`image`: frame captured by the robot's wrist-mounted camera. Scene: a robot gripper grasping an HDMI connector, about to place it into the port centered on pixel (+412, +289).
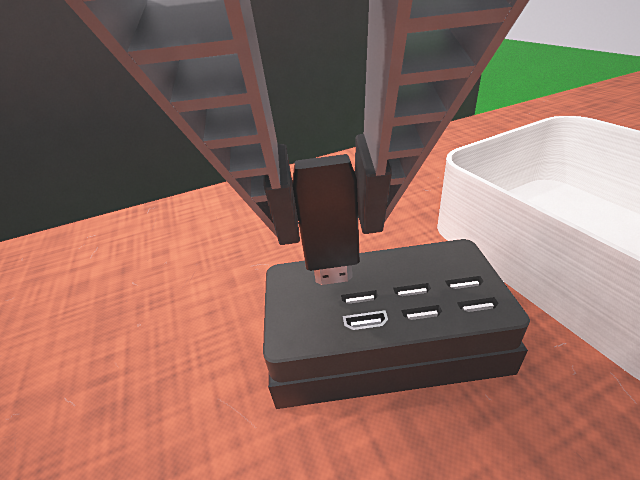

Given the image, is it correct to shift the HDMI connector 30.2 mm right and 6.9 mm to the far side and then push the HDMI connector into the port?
Yes. It's already straight, so go ahead.
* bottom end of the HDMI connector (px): [334, 279]
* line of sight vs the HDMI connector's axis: 46 deg
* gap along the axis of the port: 11.9 mm
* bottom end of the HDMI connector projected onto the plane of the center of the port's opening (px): [336, 300]
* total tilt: 0 deg
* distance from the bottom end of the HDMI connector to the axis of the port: 31.0 mm
